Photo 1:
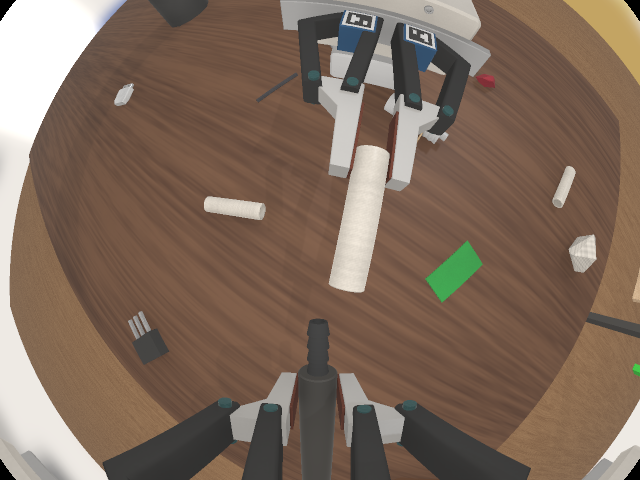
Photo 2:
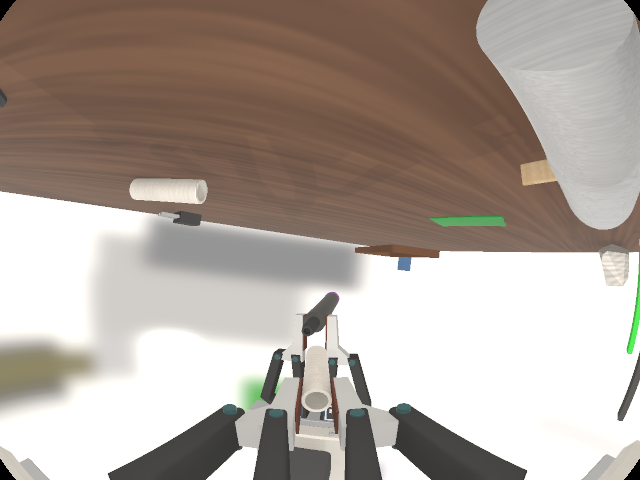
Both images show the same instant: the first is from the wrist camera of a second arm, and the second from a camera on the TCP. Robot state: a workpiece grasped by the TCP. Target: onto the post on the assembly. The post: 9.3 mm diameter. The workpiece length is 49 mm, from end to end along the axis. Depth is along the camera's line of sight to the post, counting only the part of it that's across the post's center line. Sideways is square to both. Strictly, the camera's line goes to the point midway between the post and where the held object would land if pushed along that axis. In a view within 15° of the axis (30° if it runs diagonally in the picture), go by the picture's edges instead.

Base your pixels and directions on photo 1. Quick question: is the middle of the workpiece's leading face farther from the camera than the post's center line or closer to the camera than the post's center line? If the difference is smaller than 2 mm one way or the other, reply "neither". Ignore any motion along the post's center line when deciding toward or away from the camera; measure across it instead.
closer
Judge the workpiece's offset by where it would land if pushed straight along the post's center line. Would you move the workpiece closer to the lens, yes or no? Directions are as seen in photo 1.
No
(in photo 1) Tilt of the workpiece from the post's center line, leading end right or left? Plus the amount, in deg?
11° left
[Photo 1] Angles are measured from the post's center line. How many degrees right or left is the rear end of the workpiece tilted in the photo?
11° right.
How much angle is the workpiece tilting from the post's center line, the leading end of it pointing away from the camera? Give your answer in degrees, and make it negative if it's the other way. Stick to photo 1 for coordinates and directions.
1
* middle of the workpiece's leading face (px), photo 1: [346, 287]
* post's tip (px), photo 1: [318, 321]
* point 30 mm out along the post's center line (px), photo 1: [319, 245]
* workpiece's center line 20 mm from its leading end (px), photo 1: [358, 231]
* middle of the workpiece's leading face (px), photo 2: [316, 354]
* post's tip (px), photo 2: [306, 331]
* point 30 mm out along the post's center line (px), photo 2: [294, 347]
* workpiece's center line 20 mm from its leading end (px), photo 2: [316, 369]
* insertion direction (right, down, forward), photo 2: [0.18, 0.07, 0.98]
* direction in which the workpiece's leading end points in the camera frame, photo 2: [-0.01, 0.04, 1.00]
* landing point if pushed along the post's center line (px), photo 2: [321, 345]
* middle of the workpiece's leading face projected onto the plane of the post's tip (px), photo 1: [344, 329]
